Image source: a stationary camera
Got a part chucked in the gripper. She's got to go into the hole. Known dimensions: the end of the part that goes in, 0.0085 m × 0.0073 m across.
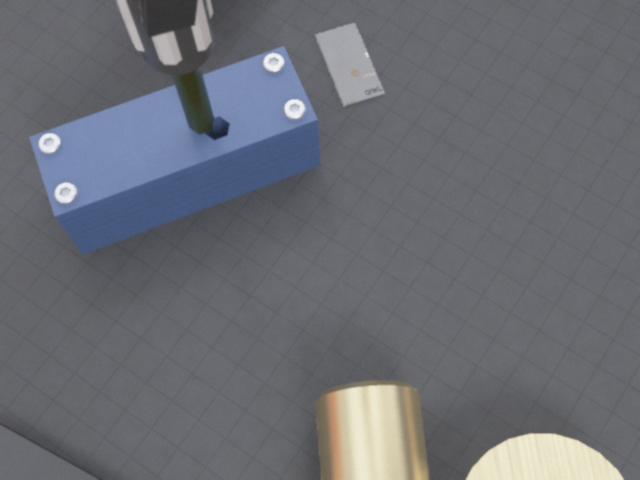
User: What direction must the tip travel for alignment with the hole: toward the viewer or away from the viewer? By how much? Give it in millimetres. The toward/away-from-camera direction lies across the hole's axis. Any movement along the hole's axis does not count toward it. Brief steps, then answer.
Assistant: Tip at (201, 123), hole at (216, 128)
Gap along the axis ≈ 0.3 mm
Pushed straight in, it lands at (202, 124)
Its miss has a component of 7.9 px away from the viewer
Scale that way ≈ 2.79 px/mm
Offset = 7.9 / 2.79 = 2.8 mm
Answer: toward, 2.8 mm

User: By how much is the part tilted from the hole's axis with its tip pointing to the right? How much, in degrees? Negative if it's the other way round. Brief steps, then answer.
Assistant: Tip at (201, 123)
50 mm back along its center line: (175, 37)
If it were straight, that would be at (173, 29)
The difference has a component of 0.5 px to the right
At about 3.83 px/mm, that's 0.5 / 3.83 = 0.1 mm
Its rear end leans asin(0.1 / 50) = 0° that way
Answer: 0

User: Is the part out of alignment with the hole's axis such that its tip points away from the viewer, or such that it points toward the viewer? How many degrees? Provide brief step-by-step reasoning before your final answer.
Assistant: If it were straight, the part would be seen about 31° from end-on
It's seen about 28° from end-on
Its rear end leans 31 - 28 = 3° toward the viewer, so its tip points away from the viewer
Answer: away, 3°
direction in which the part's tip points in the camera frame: [0.01, 0.33, 0.94]
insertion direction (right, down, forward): [0.03, 0.38, 0.93]
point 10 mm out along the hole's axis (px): (212, 111)
